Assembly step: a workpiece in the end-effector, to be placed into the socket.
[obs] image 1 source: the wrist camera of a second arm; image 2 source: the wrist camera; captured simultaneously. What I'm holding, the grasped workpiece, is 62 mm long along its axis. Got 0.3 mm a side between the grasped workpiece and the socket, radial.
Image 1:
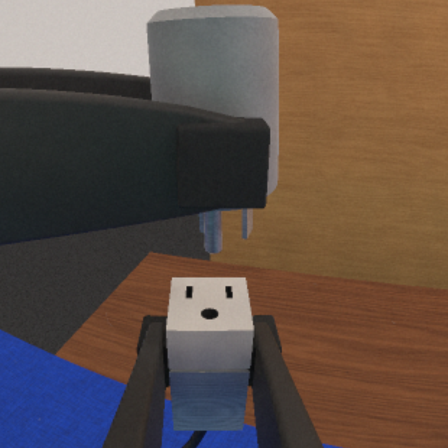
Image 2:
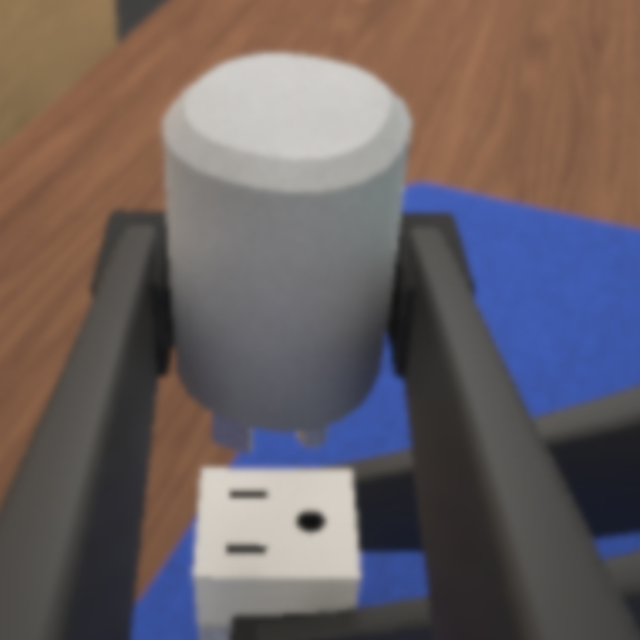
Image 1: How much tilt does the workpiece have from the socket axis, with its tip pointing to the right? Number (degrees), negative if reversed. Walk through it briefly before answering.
Tip at [220, 240]
50 mm back along its center line: [214, 57]
If it were straight, that would be at [223, 57]
The difference has a component of 9.4 px to the left
At about 4.14 px/mm, that's 9.4 / 4.14 = 2.3 mm
Its back end leans asin(2.3 / 50) = 3° that way, so its tip points to the right
So: 3
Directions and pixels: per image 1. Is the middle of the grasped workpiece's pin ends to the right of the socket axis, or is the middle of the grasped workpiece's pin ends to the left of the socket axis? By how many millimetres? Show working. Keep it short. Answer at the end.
Tip at [220, 240], socket at [209, 301]
Gap along the axis ≈ 21.6 mm
Pushed straight in, it lands at [219, 301]
Its miss has a component of 9.8 px to the right
Scale that way ≈ 3.24 px/mm
Offset = 9.8 / 3.24 = 3.0 mm
So: right, 3.0 mm
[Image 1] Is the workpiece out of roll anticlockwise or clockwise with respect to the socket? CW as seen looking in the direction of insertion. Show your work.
Across its tip, its midline runs from [197, 236] to [245, 243]
Matched to the socket, that would run from [195, 241] to [245, 239]
So it's rolled about 21° clockwise
So: clockwise
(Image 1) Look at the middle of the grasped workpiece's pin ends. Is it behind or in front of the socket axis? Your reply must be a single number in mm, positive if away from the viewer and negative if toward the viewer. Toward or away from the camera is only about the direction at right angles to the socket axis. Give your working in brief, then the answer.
Image 1: tip at [220, 240], socket at [209, 301]
Image 2: tip at [277, 428], socket at [276, 521]
Let g be the gap along the axis, d the offset away from image 1's camera, and s the offset to the right in image 1
s ≈ 3.0 mm
In image 1 it looks 17.4 mm out along the axis: 0.8 g + 0.6 d - 0.01 s = 17.4
In image 2 it looks -0.3 mm across the axis (right is positive): -1.0 d + 0.02 s = -0.3
Solving: g = 21.5 mm, d = 0.4 mm
So: 0.4
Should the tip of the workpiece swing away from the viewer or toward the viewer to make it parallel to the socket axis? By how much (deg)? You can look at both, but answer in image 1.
toward, 1°
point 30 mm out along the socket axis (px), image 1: [210, 213]
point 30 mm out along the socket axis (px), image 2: [279, 406]
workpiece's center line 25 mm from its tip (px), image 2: [281, 319]
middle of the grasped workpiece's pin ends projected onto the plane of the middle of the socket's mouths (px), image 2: [275, 508]
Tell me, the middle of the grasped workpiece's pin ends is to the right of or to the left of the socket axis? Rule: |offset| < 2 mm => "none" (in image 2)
none
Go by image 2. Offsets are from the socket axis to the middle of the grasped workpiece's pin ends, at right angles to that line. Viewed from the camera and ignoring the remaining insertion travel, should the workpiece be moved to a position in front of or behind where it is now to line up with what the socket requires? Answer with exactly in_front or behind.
in_front
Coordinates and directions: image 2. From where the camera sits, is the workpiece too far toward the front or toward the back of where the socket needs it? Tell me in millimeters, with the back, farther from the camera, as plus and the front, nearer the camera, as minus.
+3.0 mm
